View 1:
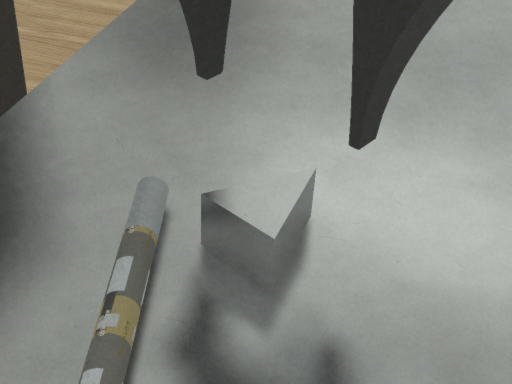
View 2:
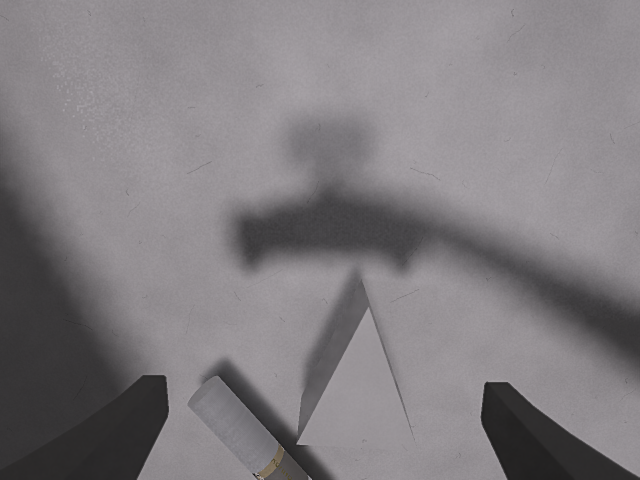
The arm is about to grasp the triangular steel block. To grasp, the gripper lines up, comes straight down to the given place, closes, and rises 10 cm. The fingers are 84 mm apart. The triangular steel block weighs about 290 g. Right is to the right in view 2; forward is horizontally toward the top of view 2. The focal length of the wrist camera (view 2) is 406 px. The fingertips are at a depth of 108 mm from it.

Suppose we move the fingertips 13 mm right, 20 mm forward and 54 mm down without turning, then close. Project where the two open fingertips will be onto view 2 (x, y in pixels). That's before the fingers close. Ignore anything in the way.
(251, 265) and (469, 269)

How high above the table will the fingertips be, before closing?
8 mm

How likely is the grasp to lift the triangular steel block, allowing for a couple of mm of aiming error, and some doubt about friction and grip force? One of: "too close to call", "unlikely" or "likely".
too close to call

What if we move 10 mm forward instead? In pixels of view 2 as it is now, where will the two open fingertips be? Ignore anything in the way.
(164, 360) and (485, 366)

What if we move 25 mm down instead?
(197, 348) and (453, 353)

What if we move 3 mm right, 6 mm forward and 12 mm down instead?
(192, 353) and (481, 359)

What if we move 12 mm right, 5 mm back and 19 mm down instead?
(228, 374) and (496, 379)

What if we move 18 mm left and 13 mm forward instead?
(95, 349) and (416, 355)
